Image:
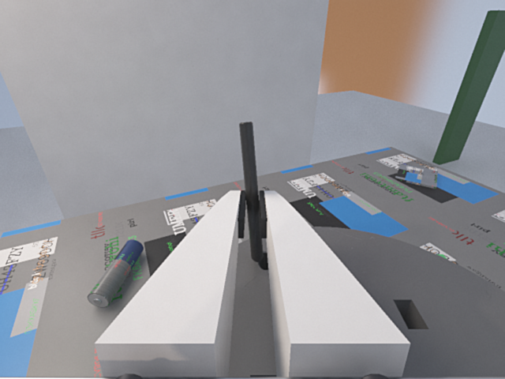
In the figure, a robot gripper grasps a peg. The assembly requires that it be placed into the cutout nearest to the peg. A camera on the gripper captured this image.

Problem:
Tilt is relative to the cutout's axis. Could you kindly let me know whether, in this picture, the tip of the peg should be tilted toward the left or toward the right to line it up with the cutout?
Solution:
The tip should be tilted toward the left.

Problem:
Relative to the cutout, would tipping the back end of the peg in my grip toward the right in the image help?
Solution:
Yes

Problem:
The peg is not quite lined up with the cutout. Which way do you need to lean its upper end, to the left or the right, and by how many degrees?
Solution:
To the right, 5.4°

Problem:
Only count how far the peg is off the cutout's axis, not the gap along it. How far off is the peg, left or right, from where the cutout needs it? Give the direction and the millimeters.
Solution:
4 mm left

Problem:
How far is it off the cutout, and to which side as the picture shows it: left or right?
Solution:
4 mm to the left

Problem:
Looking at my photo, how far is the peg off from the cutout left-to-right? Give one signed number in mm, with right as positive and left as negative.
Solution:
-4 mm

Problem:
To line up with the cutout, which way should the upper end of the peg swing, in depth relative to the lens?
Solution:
Toward the lens

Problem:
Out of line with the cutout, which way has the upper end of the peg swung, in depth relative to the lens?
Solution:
Away from the lens
